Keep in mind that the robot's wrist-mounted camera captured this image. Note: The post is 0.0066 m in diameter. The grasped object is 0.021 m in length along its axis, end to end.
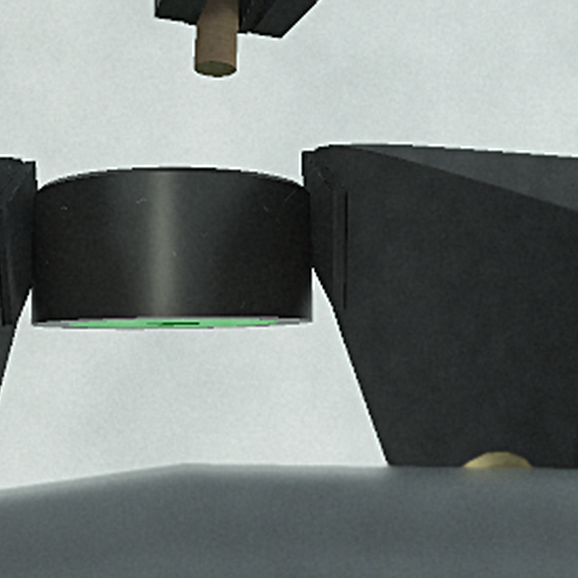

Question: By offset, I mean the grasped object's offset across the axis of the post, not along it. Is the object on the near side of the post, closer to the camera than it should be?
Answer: No
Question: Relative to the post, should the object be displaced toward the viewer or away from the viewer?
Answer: Toward the viewer
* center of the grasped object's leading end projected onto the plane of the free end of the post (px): [180, 89]
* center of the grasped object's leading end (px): [173, 194]
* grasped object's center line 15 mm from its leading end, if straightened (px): [167, 287]
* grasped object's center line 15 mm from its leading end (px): [173, 287]
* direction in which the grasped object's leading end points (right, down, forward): [-0.02, -0.98, 0.18]
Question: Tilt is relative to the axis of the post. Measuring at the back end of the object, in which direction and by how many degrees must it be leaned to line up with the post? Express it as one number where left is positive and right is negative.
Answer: +4°
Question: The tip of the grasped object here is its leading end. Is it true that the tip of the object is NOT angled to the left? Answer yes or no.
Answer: no
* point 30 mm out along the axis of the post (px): [204, 260]
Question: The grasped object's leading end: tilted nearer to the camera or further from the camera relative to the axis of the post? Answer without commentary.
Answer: nearer
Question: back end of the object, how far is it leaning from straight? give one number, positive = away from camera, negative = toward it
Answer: +3°
